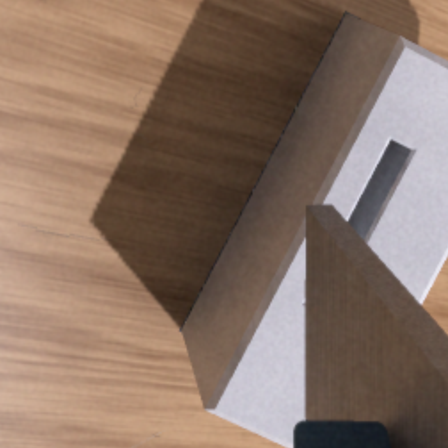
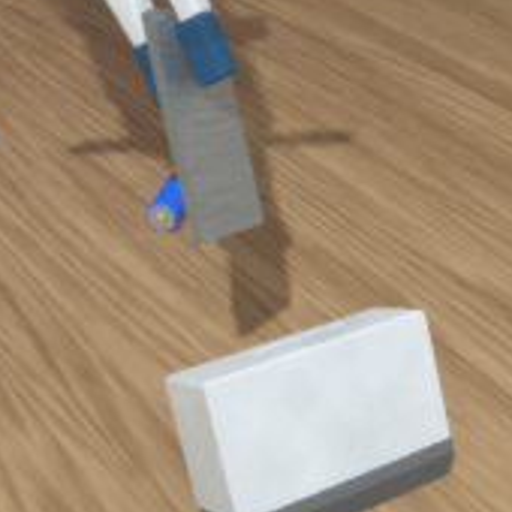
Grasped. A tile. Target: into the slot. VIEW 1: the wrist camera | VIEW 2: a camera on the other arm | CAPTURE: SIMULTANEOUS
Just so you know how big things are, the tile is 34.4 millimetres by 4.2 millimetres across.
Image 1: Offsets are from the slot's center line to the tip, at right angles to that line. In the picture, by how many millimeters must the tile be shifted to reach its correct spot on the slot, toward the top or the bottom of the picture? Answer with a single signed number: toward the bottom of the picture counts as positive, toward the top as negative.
-2.9 mm

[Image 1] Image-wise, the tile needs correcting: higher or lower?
Higher

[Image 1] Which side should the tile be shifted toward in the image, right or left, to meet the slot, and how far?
Right, 15.9 mm

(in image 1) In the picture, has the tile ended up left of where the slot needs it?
Yes

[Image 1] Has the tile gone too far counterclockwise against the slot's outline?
Yes

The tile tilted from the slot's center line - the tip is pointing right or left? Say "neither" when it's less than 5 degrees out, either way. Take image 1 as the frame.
neither
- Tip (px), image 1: [317, 311]
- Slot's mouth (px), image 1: [359, 226]
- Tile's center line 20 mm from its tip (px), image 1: [348, 359]
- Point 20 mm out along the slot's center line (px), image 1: [388, 258]
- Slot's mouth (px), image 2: [301, 337]
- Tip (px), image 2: [230, 234]
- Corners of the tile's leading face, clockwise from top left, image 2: [193, 245], [254, 225], [264, 223], [204, 244]
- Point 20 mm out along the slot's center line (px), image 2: [287, 276]
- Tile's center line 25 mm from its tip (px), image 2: [212, 157]
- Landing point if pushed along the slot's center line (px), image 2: [256, 343]
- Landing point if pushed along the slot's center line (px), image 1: [275, 244]
